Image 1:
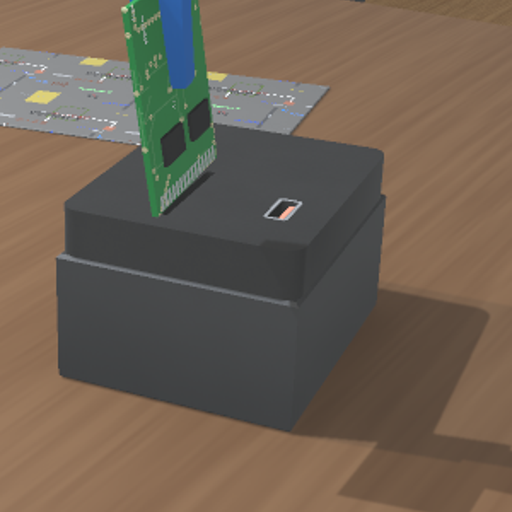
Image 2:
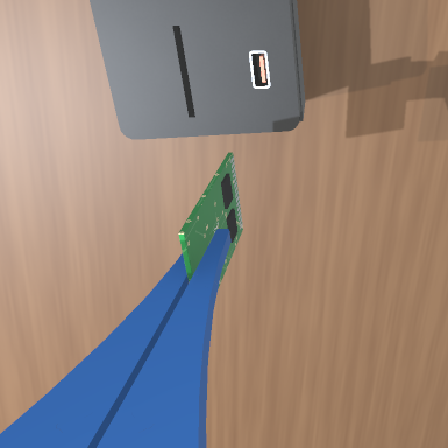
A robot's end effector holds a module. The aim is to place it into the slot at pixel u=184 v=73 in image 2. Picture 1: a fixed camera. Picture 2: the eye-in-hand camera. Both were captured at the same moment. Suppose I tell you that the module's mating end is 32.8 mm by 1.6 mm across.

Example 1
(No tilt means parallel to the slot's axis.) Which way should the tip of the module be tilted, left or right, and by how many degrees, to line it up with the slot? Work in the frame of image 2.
Left, 6 degrees

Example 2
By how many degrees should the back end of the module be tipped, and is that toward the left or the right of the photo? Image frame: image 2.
6°, toward the right.

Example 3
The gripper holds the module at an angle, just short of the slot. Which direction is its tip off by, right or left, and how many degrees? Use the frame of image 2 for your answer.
Right, 6 degrees

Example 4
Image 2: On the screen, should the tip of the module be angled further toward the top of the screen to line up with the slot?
No

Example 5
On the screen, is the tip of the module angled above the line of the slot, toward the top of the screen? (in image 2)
Yes

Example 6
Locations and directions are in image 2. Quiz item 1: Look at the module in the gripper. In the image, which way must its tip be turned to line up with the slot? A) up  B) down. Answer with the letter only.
B

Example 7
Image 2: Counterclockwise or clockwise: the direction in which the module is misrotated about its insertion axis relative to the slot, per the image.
clockwise

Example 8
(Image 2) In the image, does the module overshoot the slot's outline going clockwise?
Yes.

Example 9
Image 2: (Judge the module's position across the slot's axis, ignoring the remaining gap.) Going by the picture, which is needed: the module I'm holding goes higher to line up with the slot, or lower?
higher

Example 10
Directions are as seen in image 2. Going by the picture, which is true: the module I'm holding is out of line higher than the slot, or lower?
lower

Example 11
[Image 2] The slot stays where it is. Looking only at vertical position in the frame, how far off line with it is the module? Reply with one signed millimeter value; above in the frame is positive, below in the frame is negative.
-40.5 mm

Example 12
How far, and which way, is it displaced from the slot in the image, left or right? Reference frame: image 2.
17.2 mm right
